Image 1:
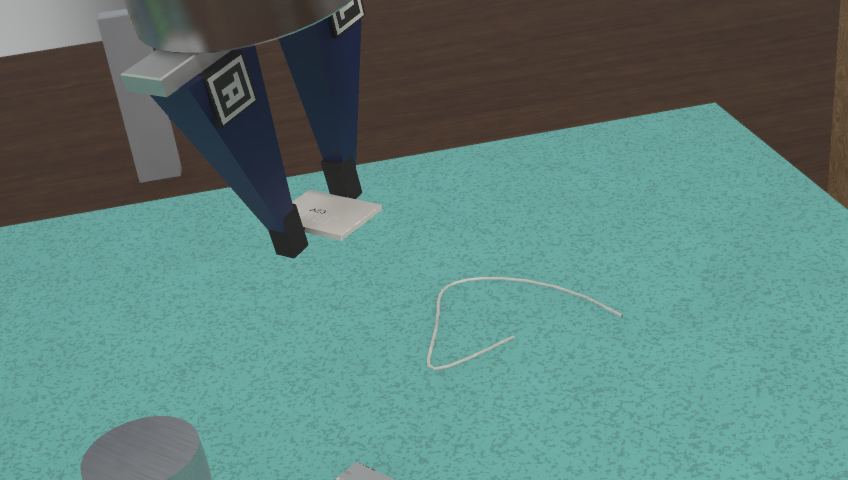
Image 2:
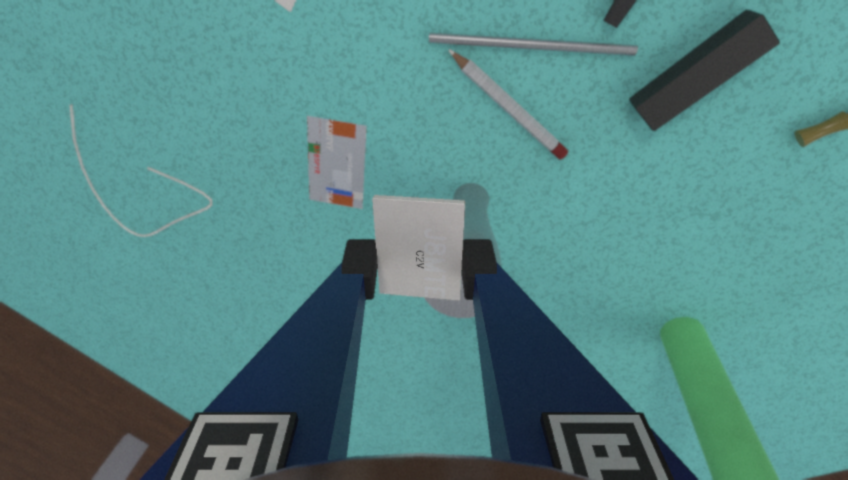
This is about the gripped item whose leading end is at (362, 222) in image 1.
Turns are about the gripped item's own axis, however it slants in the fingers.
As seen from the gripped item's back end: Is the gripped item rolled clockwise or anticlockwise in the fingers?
Anticlockwise
